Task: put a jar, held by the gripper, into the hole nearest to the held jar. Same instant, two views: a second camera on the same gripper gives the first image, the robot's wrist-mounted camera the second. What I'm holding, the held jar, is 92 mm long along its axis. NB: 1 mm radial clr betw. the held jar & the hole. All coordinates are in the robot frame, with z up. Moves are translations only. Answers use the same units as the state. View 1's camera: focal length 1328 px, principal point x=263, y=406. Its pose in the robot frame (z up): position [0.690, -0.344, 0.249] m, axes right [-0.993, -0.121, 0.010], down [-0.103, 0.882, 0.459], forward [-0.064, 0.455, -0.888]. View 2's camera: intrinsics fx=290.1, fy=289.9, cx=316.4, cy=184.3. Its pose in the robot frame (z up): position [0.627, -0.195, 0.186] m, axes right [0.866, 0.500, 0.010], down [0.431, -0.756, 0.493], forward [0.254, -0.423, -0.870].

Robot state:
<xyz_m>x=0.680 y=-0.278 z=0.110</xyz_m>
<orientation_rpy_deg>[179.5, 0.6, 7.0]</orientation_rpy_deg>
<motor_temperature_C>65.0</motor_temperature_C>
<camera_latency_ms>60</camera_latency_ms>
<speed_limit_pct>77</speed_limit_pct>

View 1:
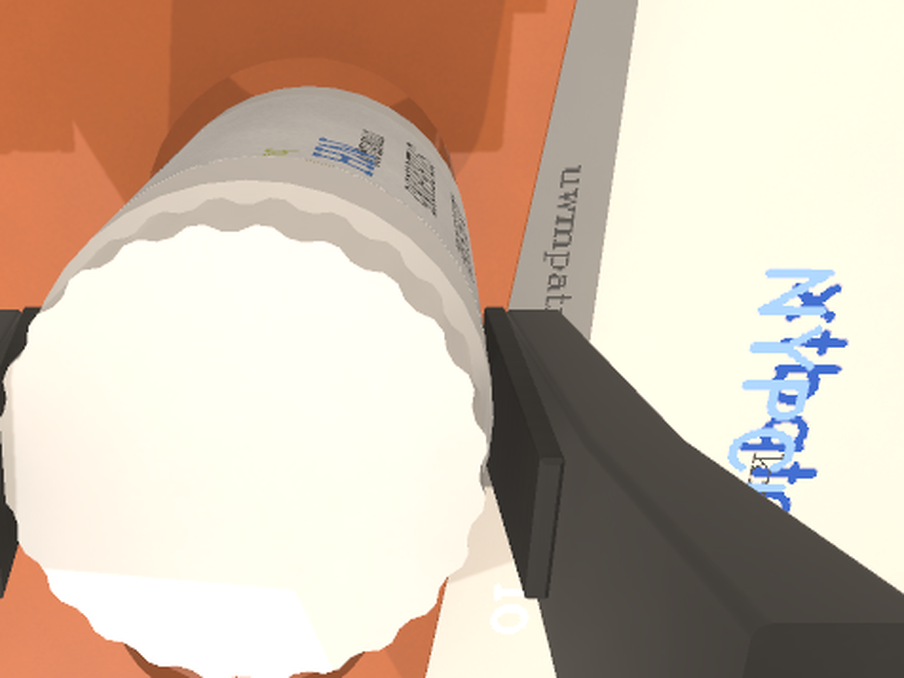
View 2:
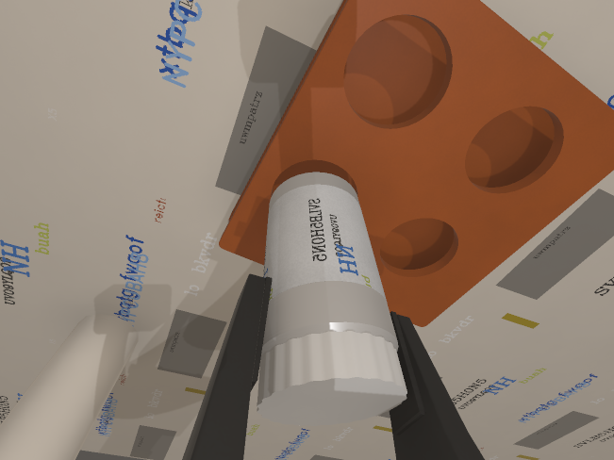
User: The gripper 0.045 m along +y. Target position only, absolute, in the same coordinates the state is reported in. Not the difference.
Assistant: x=0.680 y=-0.233 z=0.110

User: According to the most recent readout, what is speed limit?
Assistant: 77%
